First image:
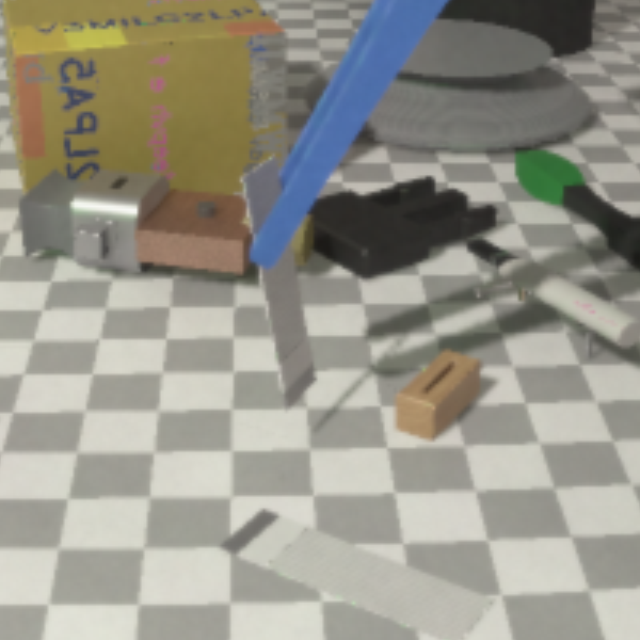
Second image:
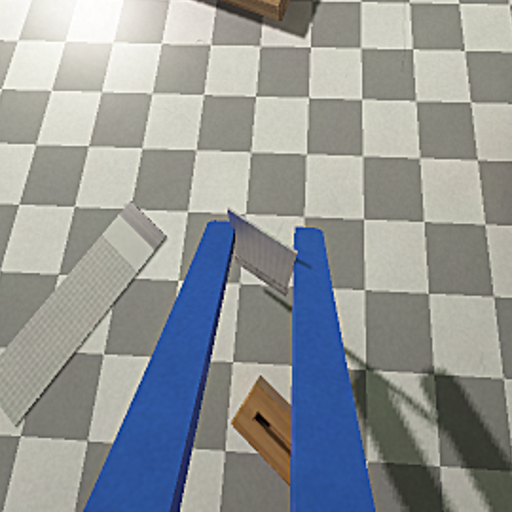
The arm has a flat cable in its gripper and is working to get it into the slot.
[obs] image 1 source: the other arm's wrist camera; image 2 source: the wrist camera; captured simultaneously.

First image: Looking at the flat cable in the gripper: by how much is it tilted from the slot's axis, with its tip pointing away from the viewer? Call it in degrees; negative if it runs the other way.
-5
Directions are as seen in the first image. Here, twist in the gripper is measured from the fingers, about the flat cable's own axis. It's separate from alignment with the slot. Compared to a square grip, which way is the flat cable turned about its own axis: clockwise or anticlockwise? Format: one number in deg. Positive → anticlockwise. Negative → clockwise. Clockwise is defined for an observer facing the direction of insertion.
-26
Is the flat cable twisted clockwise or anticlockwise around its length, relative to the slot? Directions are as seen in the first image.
anticlockwise
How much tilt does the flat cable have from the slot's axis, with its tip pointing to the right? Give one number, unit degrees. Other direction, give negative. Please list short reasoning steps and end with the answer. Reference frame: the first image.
Tip at (301, 394)
30 mm back along its center line: (275, 253)
If it were straight, that would be at (301, 257)
The difference has a component of 27.2 px to the left
At about 5.32 px/mm, that's 27.2 / 5.32 = 5.1 mm
Its rear end leans asin(5.1 / 30) = 10° that way, so its tip points to the right
Answer: 10
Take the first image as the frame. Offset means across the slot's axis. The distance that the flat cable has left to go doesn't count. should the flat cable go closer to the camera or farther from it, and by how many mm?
farther from the camera, 9.6 mm
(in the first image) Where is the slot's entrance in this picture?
(440, 376)
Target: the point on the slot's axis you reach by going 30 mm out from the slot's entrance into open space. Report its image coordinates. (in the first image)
(447, 242)
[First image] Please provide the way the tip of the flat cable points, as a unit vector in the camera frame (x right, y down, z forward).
[0.16, 0.91, 0.38]
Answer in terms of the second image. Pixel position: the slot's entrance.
(282, 443)
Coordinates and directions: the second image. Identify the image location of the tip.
(261, 278)
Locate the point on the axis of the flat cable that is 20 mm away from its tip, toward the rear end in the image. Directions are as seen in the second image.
(261, 261)
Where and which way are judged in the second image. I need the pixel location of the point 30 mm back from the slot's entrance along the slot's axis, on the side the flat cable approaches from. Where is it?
(267, 496)
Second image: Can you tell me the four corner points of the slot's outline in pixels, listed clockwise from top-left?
(258, 412), (312, 468), (308, 476), (254, 419)
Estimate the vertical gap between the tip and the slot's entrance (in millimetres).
0.4
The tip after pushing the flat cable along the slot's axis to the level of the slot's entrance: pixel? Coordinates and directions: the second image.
(261, 278)
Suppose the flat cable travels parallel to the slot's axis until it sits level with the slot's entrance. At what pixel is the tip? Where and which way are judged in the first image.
(301, 396)
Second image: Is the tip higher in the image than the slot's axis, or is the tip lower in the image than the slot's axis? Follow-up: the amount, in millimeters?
28.8 mm higher
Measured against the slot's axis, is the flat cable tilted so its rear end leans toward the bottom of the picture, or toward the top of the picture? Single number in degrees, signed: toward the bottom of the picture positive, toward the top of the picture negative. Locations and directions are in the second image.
-9
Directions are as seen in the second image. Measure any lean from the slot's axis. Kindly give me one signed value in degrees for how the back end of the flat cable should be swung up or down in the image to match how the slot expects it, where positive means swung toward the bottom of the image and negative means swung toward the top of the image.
+9°
